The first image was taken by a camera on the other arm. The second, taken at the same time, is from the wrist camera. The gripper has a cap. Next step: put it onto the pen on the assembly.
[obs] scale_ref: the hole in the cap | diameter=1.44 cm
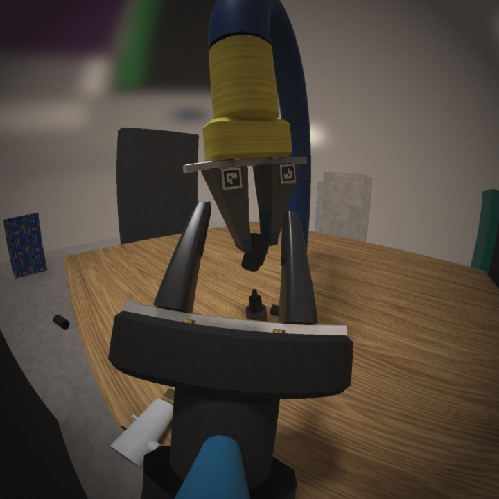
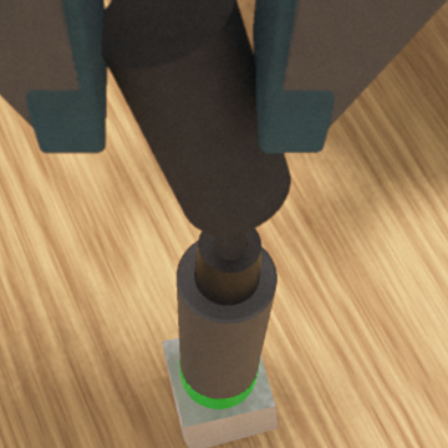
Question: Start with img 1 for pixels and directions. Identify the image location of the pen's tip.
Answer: (254, 290)

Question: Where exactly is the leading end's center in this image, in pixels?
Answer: (249, 267)

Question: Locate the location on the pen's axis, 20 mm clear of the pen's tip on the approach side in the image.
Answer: (252, 271)

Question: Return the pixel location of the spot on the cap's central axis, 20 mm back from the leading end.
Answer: (255, 247)

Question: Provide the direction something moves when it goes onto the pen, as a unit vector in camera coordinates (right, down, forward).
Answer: [0.08, 0.93, 0.36]

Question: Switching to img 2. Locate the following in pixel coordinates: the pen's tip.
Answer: (232, 220)

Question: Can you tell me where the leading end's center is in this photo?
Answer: (235, 190)

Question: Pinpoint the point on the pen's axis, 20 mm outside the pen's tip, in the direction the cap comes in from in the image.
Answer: (238, 152)

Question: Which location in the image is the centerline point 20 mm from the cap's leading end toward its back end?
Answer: (194, 88)

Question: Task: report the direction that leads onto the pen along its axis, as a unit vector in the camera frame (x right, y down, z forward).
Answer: [-0.05, 0.34, 0.94]

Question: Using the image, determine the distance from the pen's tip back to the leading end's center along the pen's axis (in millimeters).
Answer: 21

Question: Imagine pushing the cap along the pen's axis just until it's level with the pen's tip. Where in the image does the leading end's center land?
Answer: (229, 257)

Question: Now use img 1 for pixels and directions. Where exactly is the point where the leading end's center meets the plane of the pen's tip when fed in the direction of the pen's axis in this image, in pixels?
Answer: (251, 286)

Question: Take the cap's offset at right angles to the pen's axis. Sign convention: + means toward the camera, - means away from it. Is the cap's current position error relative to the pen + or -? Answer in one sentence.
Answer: The error is -.

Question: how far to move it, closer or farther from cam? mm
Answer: closer, 7 mm

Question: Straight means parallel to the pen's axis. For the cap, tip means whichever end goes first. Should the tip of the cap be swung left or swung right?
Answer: It should be swung right.
